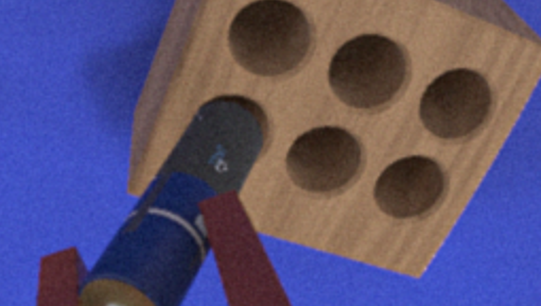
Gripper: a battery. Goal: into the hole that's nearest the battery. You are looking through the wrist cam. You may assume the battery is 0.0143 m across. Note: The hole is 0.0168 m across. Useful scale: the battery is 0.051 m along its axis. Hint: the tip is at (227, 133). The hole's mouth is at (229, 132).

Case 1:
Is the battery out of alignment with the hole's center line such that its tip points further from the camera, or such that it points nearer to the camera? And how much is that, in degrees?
0.7° nearer
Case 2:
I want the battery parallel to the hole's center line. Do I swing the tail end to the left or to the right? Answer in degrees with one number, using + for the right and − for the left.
20.9
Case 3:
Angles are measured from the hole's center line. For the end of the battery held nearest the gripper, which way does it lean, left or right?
left
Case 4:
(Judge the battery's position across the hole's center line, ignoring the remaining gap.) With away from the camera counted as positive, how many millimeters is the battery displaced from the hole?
-6.9 mm
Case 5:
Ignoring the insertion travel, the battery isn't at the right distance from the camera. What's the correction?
Move it farther from the camera.
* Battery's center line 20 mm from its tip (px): (192, 194)
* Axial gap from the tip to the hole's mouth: 11.9 mm
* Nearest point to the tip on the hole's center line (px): (233, 163)
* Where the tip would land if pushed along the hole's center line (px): (224, 103)
